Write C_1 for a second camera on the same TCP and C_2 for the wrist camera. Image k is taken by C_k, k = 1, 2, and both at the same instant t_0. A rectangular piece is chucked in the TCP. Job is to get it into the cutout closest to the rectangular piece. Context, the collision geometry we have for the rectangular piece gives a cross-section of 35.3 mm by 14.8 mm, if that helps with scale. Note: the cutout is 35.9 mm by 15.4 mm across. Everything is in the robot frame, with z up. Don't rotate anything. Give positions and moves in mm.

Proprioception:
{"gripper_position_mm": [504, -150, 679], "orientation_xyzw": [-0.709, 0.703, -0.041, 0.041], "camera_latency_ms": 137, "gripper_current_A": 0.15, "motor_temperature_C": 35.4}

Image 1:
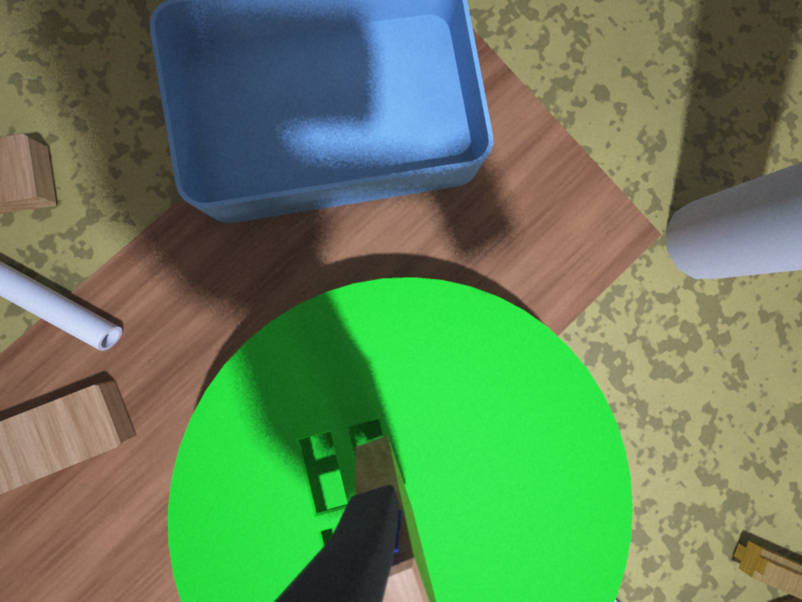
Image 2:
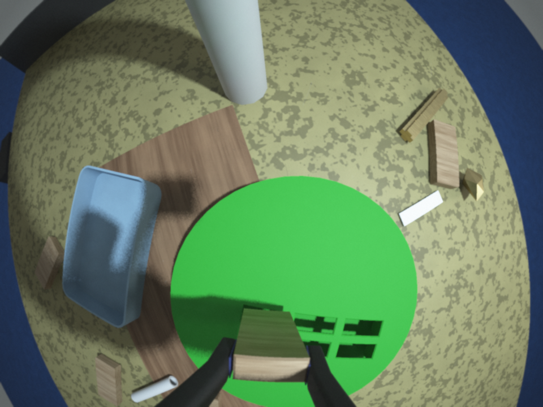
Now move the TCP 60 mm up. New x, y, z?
[504, -150, 739]
